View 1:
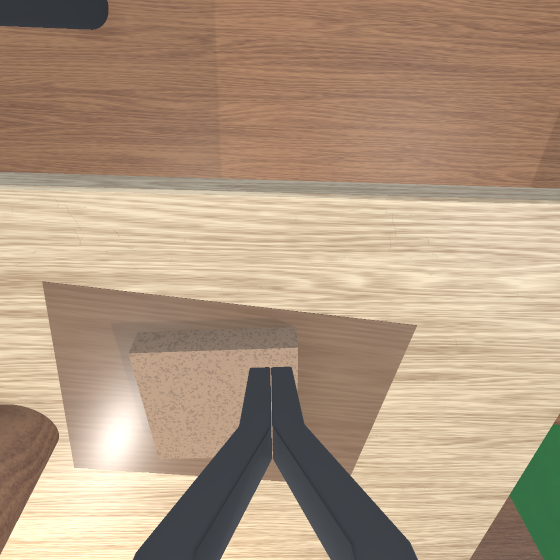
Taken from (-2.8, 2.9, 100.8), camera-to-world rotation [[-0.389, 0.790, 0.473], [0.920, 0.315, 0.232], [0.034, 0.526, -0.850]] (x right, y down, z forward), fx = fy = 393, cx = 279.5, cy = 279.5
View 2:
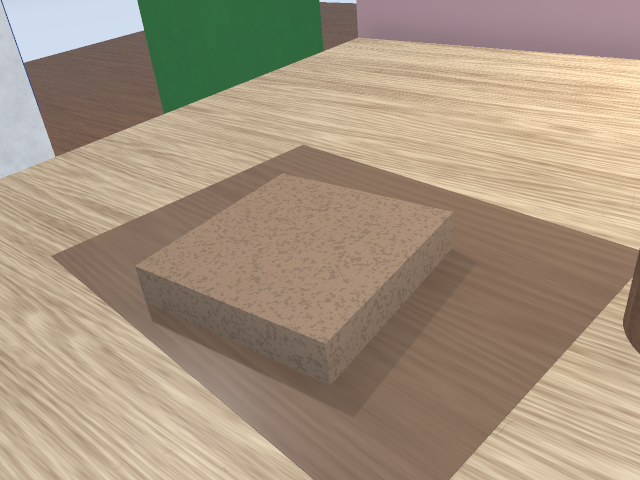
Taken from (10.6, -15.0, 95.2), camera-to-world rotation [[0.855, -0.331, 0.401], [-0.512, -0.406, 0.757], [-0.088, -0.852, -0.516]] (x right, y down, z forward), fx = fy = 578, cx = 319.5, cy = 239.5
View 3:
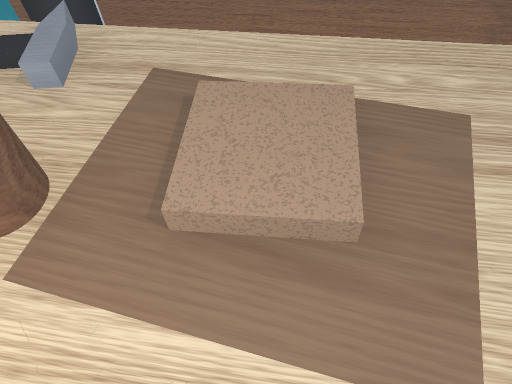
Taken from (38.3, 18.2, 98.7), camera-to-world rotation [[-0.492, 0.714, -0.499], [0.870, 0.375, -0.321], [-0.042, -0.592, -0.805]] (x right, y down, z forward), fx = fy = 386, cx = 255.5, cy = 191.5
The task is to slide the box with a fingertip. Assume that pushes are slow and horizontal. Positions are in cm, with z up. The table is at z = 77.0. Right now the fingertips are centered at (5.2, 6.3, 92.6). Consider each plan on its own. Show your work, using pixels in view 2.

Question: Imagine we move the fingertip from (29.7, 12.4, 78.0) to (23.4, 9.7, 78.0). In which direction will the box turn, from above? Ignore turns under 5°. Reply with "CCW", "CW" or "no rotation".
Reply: Center of mass: (301, 256)
Path: (378, 196) to (316, 246)
The line of the push goes through the center of mass.
That leaves almost no lever to turn it.
Answer: no rotation

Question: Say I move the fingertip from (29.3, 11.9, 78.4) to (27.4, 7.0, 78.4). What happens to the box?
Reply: Center of mass: (301, 256)
Path: (378, 195) to (401, 236)
Looking along the push, its line passes 5.7 cm left of the center of mass.
Pushing on the left turns it clockwise.
Answer: It slides, and turns clockwise by about 20° (seen from above).

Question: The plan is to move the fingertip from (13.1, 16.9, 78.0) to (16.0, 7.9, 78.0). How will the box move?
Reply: Center of mass: (301, 256)
Path: (105, 254) to (206, 311)
Looking along the push, its line passes 6.1 cm right of the center of mass.
Pushing on the right turns it counterclockwise.
Answer: It slides, and turns counterclockwise by about 30° (seen from above).

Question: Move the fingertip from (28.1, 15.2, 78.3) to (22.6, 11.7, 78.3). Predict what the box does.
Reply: Center of mass: (301, 256)
Path: (335, 185) to (287, 233)
Looking along the push, its line passes 1.9 cm right of the center of mass.
Pushing on the right turns it counterclockwise.
Answer: It slides, and turns counterclockwise by about 10° (seen from above).
